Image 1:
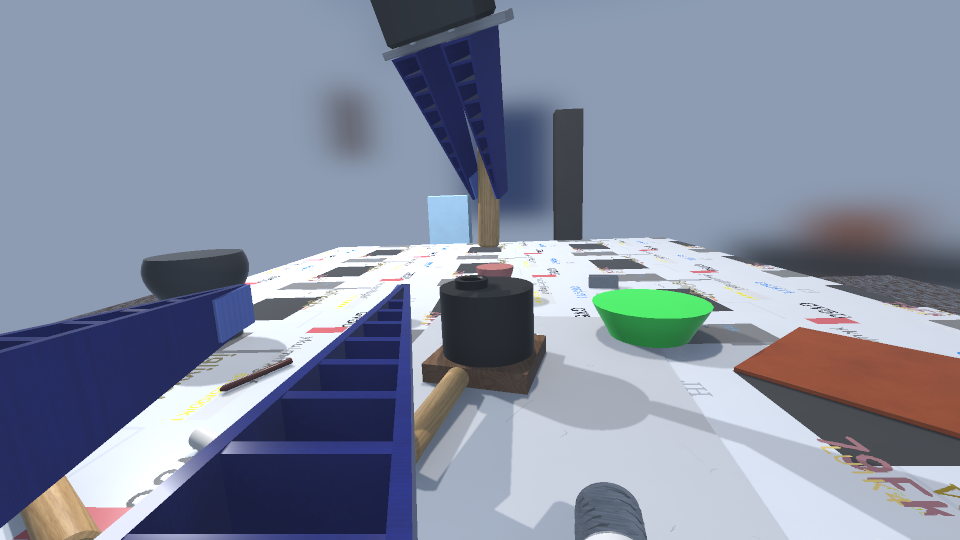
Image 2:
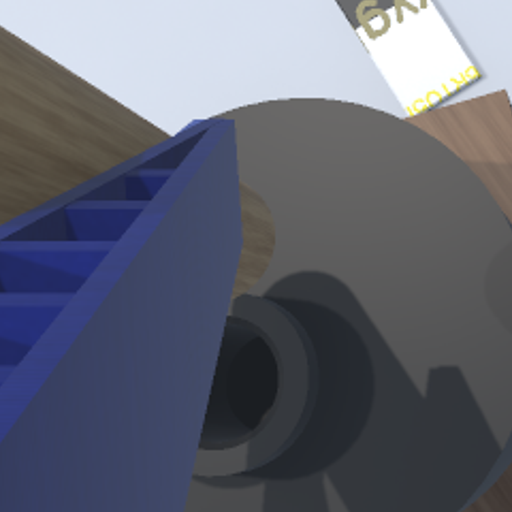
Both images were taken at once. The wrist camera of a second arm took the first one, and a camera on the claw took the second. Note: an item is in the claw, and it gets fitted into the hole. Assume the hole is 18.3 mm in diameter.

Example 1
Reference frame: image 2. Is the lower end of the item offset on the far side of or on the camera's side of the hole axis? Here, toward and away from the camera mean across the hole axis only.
camera's side

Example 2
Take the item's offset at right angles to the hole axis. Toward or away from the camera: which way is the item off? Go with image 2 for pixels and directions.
Toward the camera

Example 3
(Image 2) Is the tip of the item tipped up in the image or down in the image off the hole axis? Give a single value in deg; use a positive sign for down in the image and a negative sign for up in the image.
1

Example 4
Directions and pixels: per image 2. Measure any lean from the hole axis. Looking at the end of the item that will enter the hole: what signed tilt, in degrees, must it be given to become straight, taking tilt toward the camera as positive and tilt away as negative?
2°

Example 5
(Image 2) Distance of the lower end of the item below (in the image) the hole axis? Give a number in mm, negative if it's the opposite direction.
-20.1

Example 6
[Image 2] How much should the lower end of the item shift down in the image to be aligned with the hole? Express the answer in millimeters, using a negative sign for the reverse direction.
20.1
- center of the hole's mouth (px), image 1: [471, 278]
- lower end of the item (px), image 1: [488, 246]
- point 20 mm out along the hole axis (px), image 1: [470, 254]
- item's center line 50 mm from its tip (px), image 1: [488, 186]
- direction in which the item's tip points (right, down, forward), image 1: [0.00, 0.98, 0.20]
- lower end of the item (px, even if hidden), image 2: [214, 241]
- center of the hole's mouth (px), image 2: [218, 382]
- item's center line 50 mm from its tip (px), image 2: [88, 187]
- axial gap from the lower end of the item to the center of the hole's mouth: 24.7 mm
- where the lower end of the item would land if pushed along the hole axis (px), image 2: [260, 257]
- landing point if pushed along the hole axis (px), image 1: [489, 274]

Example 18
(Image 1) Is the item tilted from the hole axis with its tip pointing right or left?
left
